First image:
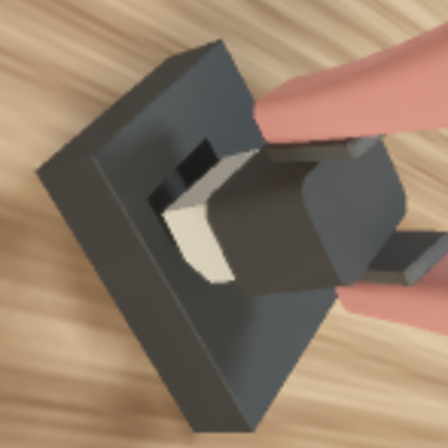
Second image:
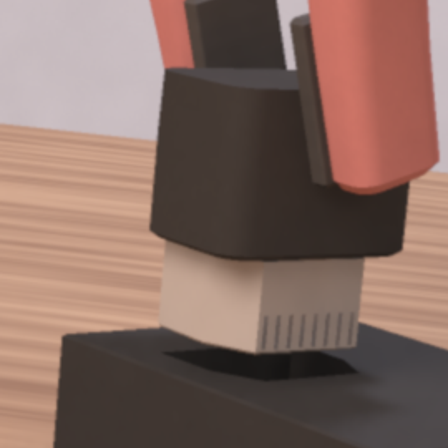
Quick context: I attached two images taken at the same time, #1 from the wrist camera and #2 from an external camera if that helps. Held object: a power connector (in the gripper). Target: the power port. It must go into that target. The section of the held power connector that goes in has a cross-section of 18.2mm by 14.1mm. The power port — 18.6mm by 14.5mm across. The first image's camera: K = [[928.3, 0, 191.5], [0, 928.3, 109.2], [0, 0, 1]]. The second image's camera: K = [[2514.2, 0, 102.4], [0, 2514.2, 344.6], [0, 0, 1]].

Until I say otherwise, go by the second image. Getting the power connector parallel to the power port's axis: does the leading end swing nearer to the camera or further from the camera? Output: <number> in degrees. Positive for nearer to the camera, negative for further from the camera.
0
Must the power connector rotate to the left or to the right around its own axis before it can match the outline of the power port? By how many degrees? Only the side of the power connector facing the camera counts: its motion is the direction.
Right, 4 deg
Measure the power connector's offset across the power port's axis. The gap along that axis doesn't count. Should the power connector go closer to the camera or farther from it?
Farther
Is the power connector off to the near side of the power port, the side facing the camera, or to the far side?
near
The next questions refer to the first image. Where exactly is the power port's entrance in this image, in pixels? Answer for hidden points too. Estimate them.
(198, 203)
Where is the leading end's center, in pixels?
(212, 222)
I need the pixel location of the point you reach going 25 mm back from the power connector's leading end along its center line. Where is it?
(345, 199)
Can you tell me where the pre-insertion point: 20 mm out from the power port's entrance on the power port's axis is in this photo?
(298, 184)
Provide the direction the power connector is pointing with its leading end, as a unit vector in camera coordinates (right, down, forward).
[-0.73, 0.21, 0.65]
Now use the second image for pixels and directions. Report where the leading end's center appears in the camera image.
(266, 337)
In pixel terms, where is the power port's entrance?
(269, 361)
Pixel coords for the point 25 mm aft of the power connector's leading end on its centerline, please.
(289, 100)
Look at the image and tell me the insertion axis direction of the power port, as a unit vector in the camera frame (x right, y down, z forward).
[-0.08, 0.97, 0.21]
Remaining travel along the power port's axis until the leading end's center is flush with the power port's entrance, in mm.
3 mm
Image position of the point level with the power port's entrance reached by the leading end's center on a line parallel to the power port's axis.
(263, 368)
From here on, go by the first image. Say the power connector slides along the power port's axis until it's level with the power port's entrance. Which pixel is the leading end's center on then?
(197, 225)
